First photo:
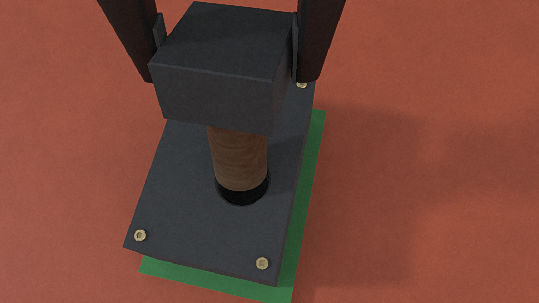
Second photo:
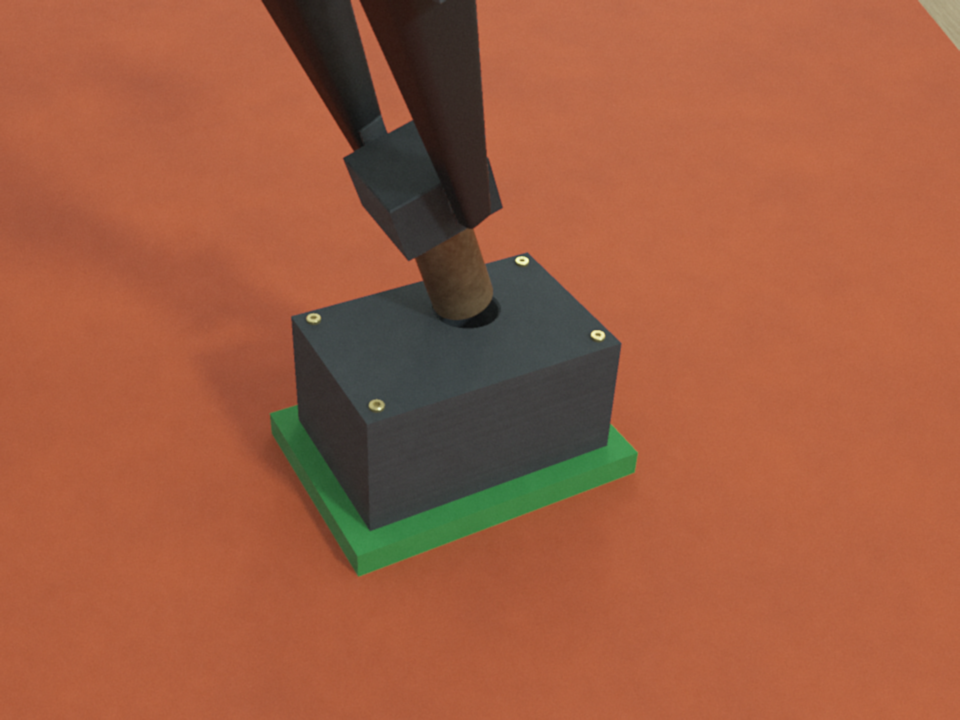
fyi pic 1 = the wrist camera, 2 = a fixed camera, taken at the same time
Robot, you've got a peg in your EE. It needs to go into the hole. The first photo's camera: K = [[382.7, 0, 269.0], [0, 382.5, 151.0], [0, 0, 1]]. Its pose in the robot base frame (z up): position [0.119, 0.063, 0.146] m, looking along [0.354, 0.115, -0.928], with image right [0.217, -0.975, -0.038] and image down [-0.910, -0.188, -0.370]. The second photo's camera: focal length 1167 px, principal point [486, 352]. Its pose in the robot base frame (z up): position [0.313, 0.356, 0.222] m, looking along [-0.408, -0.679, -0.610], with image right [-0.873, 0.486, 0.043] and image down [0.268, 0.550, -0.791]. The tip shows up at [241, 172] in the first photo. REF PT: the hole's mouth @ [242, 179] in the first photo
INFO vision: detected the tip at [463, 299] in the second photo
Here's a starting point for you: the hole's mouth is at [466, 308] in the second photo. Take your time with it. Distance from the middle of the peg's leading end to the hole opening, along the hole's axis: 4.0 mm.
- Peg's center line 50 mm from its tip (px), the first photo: [231, 65]
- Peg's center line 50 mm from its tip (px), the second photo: [422, 183]
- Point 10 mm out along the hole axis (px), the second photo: [467, 282]
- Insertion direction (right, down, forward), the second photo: [-0.04, 0.79, 0.61]
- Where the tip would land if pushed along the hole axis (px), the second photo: [463, 309]
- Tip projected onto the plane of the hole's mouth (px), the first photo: [242, 175]
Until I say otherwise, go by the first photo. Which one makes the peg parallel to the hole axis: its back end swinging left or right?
Left
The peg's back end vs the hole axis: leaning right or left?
Right
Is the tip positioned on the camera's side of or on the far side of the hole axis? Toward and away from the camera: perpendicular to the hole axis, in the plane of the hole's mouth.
Far side
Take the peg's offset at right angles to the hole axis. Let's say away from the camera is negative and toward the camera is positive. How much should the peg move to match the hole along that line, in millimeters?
+1 mm
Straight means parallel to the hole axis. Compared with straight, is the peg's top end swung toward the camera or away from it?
The top end is swung away from the camera.
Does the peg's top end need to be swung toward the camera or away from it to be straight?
The top end needs to be swung toward the camera.
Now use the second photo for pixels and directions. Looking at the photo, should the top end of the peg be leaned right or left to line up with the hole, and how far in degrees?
Right, 15°
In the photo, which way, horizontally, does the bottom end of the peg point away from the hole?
Right
